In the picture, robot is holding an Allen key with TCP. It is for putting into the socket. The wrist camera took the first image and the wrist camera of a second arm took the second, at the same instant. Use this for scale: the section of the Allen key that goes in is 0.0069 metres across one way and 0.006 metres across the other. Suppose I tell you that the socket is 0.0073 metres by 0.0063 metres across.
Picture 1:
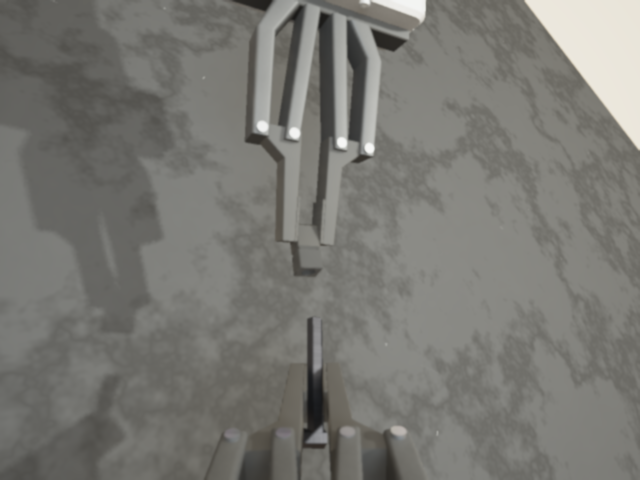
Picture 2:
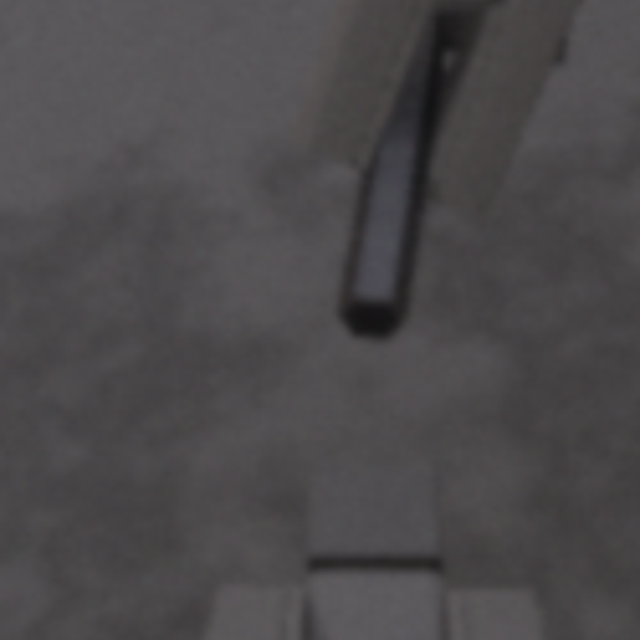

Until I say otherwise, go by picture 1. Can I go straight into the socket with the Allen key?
No. Swing the Allen key's tail end 7 deg right and 3 deg away from the camera, pivoting on its tip. Then slide it straight in.
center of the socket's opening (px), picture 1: [308, 272]
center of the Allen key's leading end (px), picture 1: [314, 318]
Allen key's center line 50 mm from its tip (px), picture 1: [315, 447]
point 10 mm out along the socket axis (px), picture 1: [311, 292]
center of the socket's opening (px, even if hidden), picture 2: [373, 504]
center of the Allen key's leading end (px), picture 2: [371, 320]
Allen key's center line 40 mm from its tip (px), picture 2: [415, 58]
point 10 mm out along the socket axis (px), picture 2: [372, 416]
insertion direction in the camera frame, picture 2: [0.02, 0.61, -0.79]
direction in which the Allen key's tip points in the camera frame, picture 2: [-0.11, 0.60, -0.79]
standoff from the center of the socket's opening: 22 mm
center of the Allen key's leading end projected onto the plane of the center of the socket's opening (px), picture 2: [372, 505]
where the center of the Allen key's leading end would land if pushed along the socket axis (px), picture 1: [308, 272]
